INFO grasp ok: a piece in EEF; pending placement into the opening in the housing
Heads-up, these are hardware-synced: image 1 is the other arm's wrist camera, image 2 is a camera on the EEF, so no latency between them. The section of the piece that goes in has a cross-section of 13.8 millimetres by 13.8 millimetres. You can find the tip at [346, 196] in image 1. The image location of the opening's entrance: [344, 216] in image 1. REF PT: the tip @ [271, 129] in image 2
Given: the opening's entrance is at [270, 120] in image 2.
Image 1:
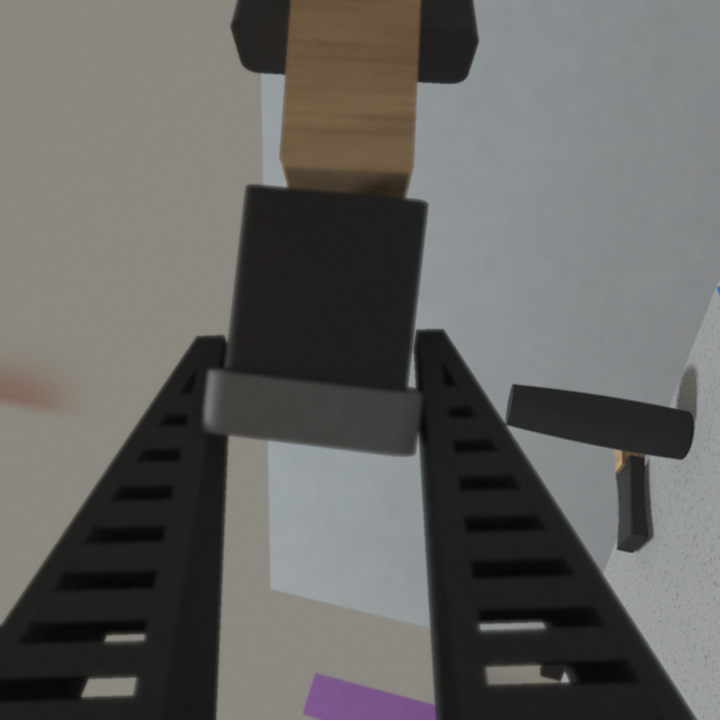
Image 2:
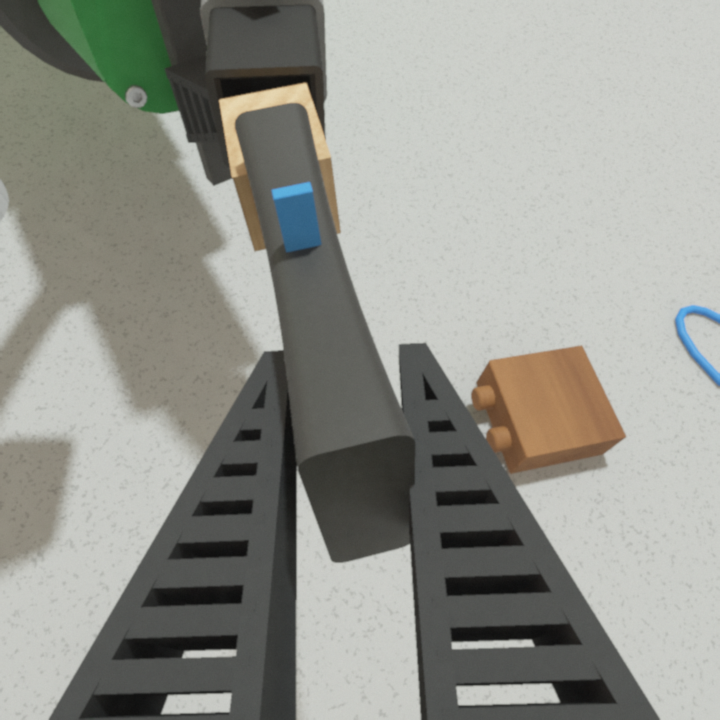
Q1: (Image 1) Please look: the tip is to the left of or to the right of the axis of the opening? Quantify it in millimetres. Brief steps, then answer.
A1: Tip at [346, 196], opening at [344, 216]
Gap along the axis ≈ 2.3 mm
Pushed straight in, it lands at [344, 216]
Its miss has a component of 0.2 px right
Scale that way ≈ 8.81 px/mm
Offset = 0.2 / 8.81 = 0.0 mm
So: 0.0 mm
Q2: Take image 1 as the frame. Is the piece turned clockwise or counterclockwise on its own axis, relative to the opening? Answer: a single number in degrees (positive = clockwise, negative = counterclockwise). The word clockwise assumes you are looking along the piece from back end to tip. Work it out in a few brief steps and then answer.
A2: Across its tip, its midline runs from [289, 193] to [404, 199]
Matched to the opening, that would run from [289, 195] to [404, 197]
So it's rolled about 5° counterclockwise
So: -5
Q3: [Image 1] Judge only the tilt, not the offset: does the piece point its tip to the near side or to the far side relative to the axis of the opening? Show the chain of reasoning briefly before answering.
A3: Tip at [346, 196]
20 mm back along its center line: [355, 35]
If it were straight, that would be at [366, 22]
The difference has a component of 13.1 px to the far side
At about 4.89 px/mm, that's 13.1 / 4.89 = 2.7 mm
Its back end leans asin(2.7 / 20) = 8° that way, so its tip points to the near side
So: Near side
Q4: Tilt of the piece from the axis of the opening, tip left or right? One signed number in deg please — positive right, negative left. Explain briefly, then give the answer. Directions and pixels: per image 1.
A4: Tip at [346, 196]
20 mm back along its center line: [355, 35]
If it were straight, that would be at [366, 22]
The difference has a component of 9.4 px left
At about 8.63 px/mm, that's 9.4 / 8.63 = 1.1 mm
Its back end leans asin(1.1 / 20) = 3° that way, so its tip points right
So: 3
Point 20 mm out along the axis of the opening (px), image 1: [364, 41]
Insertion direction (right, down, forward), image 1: [-0.11, 0.99, 0.00]
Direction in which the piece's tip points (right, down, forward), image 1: [-0.05, 0.99, -0.14]
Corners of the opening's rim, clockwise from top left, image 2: [219, 82], [310, 78], [314, 153], [234, 157]
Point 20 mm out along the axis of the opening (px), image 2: [272, 202]
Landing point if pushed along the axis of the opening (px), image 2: [270, 120]
